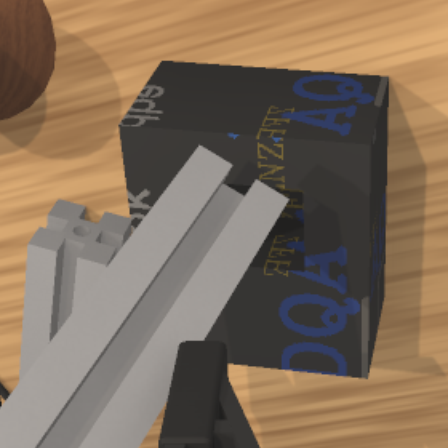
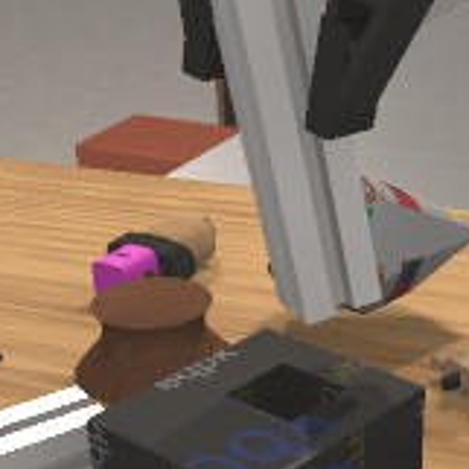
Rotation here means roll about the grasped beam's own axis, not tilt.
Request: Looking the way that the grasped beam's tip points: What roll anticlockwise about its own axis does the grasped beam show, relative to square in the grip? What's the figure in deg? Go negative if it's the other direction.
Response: -25

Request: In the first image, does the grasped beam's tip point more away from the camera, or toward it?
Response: Away

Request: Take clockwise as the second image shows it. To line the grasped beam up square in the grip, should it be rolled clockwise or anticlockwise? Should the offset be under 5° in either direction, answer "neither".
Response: Anticlockwise
